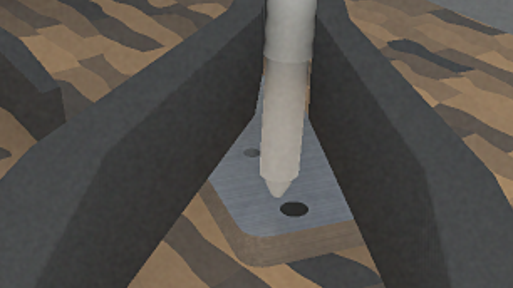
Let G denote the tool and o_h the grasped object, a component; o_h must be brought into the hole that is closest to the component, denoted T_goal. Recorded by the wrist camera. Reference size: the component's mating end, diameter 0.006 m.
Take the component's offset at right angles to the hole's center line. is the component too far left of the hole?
yes
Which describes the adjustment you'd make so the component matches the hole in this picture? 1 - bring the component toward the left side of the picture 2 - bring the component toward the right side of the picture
2
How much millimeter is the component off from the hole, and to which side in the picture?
4.2 mm to the left
